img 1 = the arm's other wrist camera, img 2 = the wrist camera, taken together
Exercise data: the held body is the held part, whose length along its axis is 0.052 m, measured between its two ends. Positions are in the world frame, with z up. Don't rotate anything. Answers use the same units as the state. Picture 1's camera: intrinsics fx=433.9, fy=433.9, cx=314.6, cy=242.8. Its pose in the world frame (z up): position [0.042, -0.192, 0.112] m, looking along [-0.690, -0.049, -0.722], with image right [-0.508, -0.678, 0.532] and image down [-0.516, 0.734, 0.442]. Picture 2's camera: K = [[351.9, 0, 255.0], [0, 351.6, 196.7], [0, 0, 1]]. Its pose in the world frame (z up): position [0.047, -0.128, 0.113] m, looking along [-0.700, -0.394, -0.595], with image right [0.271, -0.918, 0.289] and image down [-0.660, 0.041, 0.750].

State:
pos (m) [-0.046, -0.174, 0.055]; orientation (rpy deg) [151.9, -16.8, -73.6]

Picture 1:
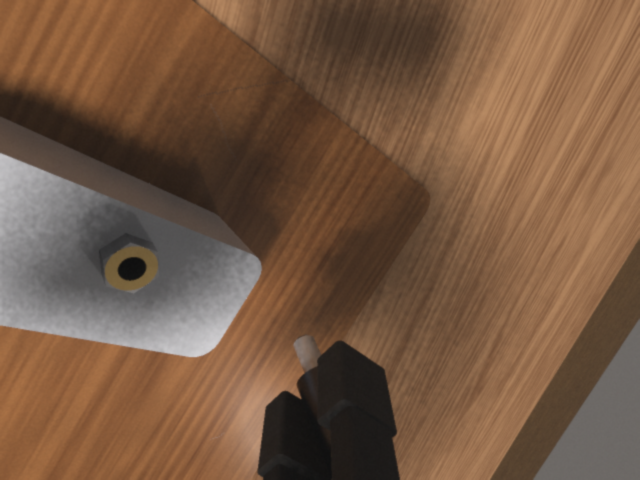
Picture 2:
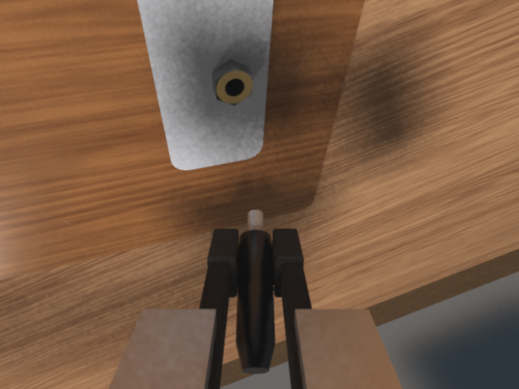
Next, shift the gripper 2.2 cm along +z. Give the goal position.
[-0.046, -0.174, 0.077]
